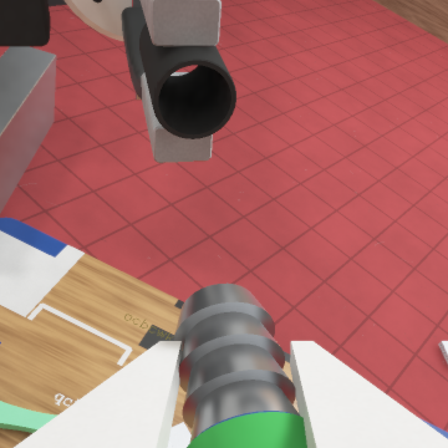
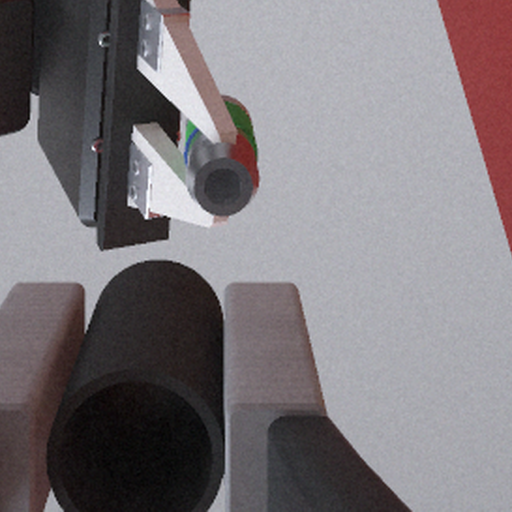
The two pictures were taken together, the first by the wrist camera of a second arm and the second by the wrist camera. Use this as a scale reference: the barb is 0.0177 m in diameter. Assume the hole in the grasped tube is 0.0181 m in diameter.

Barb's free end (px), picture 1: [218, 311]
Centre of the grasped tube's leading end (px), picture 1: [195, 101]
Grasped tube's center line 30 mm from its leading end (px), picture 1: [177, 53]
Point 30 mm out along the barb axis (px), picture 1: [196, 211]
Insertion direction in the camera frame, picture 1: [0.19, 0.68, -0.71]
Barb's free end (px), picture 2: [223, 187]
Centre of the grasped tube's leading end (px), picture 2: [158, 324]
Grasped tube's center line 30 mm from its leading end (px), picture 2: [140, 432]
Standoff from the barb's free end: 59 mm
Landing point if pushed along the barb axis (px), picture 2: [173, 201]
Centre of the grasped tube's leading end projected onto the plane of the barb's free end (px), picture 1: [243, 261]
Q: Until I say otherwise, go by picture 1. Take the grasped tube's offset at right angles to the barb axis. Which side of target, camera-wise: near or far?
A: Near.
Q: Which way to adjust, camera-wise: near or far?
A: Far.
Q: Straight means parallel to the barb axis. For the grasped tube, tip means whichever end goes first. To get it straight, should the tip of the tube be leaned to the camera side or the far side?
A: Lean it 2° to the camera side.
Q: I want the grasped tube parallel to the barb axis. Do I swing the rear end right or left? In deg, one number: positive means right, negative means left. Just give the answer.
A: 2
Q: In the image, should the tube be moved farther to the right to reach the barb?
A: No
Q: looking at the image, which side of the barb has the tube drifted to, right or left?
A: right
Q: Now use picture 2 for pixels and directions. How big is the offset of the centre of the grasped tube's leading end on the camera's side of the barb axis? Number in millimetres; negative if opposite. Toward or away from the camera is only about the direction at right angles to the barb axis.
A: -4
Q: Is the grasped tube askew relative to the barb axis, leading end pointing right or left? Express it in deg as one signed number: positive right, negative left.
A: 1
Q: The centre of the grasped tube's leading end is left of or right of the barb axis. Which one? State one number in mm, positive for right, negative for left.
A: -12
